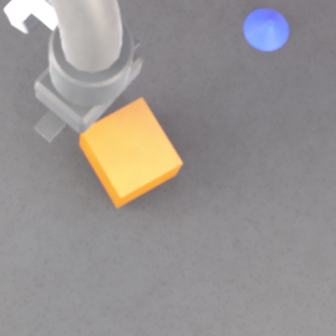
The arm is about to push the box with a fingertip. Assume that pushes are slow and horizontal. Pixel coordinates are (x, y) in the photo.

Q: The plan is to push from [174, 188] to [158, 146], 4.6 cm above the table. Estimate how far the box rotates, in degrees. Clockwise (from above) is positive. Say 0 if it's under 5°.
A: -27
